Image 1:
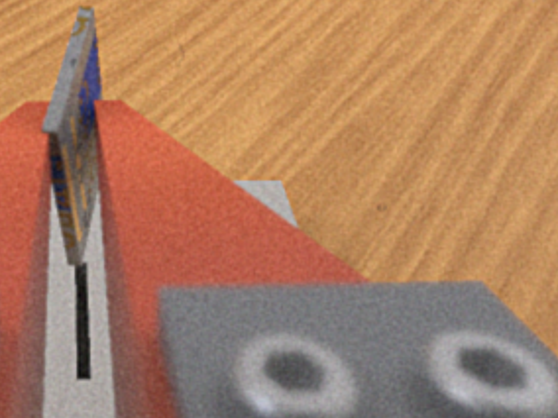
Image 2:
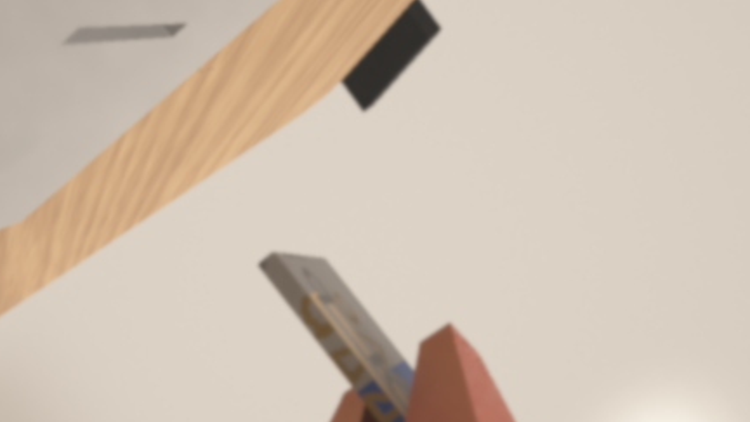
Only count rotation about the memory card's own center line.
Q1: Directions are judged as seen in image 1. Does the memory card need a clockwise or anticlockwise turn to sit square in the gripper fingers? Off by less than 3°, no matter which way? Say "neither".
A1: anticlockwise
